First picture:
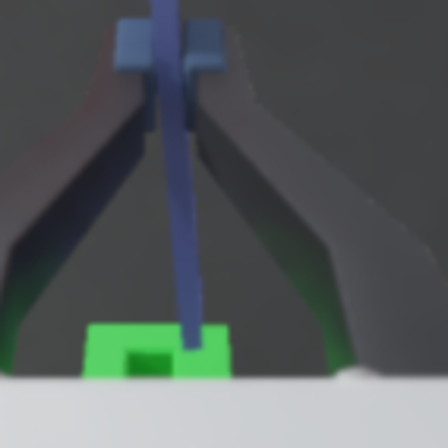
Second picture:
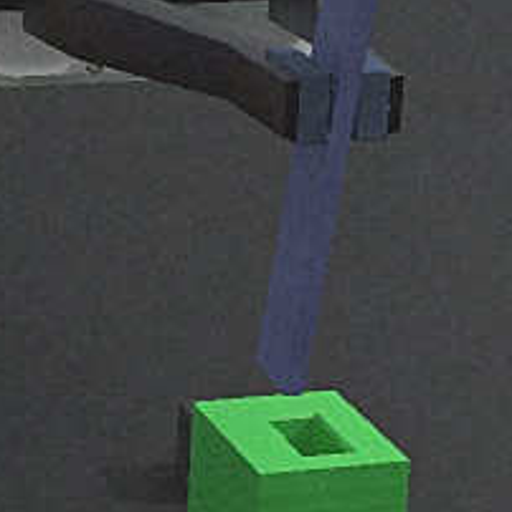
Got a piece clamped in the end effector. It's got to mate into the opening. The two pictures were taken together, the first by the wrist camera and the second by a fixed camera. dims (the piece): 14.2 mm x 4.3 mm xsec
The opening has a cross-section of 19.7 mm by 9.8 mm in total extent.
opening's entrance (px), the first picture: (149, 388)
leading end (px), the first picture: (192, 327)
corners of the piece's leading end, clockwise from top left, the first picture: (183, 306), (199, 305), (201, 350), (184, 351)
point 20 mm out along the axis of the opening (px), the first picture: (148, 319)
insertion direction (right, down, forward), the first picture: [0.00, 0.88, 0.48]
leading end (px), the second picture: (278, 379)
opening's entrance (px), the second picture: (309, 433)
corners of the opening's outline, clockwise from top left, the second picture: (268, 417), (313, 413), (352, 450), (305, 455)
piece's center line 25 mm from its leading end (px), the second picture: (300, 262)
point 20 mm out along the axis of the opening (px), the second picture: (314, 337)
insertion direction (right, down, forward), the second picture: [-0.04, 0.98, 0.18]
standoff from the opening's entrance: 14 mm
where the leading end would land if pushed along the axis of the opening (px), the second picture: (275, 445)
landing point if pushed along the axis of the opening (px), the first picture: (191, 373)

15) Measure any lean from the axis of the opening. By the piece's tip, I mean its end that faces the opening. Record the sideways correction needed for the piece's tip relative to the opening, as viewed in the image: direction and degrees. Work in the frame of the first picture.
Left, 4°

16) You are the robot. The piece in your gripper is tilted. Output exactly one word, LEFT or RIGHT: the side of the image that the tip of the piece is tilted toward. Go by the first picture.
RIGHT

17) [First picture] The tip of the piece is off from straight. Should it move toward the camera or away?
away

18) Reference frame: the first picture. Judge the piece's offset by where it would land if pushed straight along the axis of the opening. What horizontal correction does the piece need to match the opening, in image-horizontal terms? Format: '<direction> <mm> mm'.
left 9 mm

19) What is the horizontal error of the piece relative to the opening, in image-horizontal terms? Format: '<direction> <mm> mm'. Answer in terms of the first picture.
right 9 mm

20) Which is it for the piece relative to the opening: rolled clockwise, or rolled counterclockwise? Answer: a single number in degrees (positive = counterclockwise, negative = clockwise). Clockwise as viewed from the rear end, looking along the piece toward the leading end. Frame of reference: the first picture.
0

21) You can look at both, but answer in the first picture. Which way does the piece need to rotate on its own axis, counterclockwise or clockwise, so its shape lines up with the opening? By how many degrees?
0 deg

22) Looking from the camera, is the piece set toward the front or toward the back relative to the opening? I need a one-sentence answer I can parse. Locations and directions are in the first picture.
It is set toward the back.

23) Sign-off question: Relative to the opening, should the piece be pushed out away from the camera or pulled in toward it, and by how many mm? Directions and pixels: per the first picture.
In toward the camera, 4 mm
